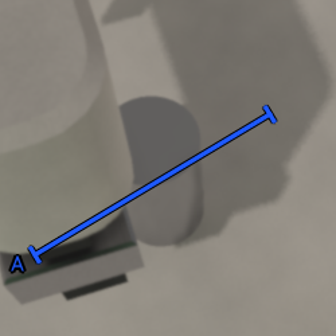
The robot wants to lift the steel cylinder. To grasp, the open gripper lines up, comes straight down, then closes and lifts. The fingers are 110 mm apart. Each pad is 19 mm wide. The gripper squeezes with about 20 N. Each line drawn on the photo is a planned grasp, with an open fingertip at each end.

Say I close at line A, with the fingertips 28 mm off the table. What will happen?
It's held firmly, and lifts cleanly.
